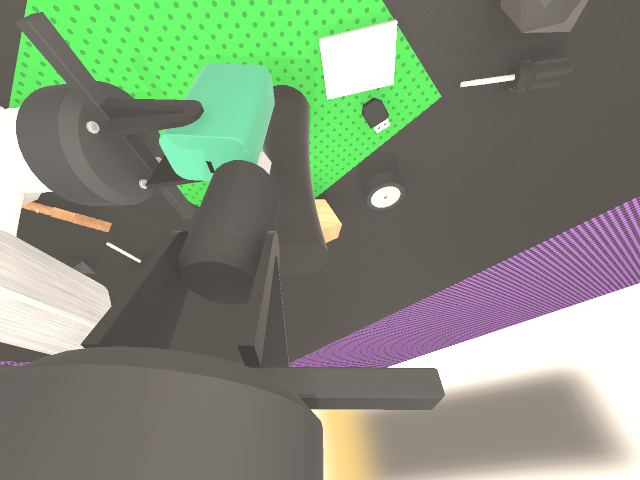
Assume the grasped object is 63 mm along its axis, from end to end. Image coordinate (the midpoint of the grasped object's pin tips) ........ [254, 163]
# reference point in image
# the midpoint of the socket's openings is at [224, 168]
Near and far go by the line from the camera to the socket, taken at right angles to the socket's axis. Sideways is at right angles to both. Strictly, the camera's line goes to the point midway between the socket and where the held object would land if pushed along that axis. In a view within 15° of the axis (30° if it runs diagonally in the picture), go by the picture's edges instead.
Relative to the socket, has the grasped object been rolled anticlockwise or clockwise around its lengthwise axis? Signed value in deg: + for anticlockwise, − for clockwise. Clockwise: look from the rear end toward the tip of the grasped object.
29
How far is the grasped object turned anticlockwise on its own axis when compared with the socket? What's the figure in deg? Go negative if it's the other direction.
29
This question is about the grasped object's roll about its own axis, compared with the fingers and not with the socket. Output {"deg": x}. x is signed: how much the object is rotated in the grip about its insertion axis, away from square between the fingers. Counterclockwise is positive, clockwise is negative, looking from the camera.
{"deg": 29}
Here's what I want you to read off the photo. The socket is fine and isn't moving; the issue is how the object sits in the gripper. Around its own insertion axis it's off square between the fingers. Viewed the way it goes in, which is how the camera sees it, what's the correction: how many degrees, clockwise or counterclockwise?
29 degrees clockwise
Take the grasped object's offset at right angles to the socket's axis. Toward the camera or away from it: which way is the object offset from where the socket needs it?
Toward
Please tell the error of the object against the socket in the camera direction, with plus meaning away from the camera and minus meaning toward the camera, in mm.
-11.2 mm
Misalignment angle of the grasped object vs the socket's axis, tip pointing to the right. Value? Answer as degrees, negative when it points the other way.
0
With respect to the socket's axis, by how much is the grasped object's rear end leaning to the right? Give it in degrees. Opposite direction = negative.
0
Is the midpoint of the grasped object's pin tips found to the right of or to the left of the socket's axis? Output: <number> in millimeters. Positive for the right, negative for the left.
11.5
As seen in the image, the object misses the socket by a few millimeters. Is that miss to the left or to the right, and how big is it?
To the right, 11.5 mm
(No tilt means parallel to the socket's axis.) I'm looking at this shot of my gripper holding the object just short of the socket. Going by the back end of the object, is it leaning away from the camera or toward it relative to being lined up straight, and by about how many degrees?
Toward the camera, 8°
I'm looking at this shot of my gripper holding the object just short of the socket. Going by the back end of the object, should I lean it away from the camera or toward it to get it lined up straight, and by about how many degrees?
Away from the camera, 8°
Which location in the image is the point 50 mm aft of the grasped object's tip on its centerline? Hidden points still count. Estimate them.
[231, 250]
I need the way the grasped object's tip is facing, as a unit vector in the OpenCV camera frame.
[0.00, -0.76, 0.65]
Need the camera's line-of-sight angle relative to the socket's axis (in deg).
46°
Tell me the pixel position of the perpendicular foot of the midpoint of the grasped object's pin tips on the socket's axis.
[223, 169]
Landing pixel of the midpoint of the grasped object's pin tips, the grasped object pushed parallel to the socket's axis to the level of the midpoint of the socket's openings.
[254, 161]
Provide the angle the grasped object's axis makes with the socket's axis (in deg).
8°
